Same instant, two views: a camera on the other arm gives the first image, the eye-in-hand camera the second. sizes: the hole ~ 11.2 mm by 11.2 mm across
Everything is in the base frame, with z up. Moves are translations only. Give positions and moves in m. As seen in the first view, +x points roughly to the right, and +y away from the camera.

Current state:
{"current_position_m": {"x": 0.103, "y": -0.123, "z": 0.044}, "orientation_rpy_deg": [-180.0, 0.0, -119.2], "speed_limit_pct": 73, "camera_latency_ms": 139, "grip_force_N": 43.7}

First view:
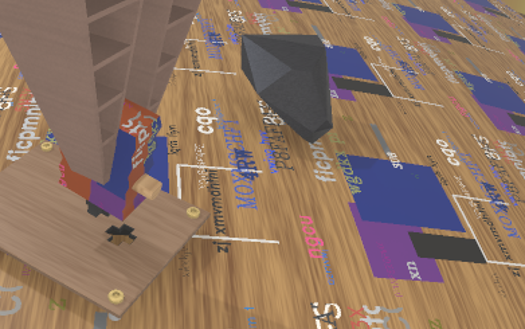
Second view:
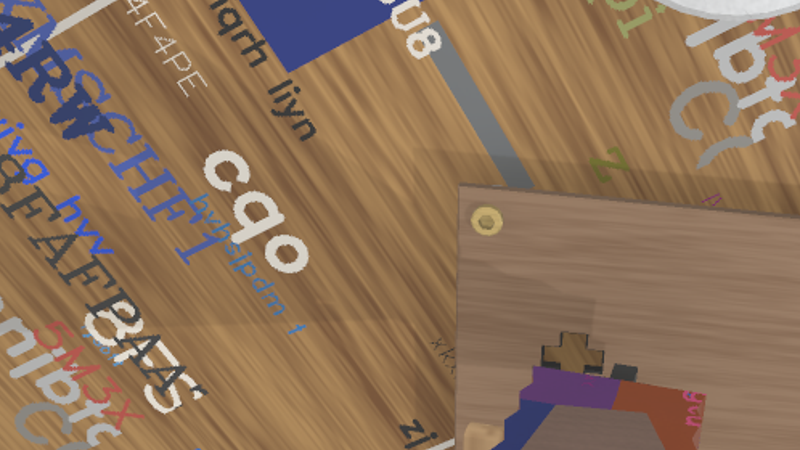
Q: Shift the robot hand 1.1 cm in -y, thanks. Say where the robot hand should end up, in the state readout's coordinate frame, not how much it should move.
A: {"x": 0.103, "y": -0.134, "z": 0.044}
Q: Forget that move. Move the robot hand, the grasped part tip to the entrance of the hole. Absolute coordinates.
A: {"x": 0.112, "y": -0.128, "z": 0.035}
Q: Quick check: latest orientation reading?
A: [-180.0, 0.0, -119.2]
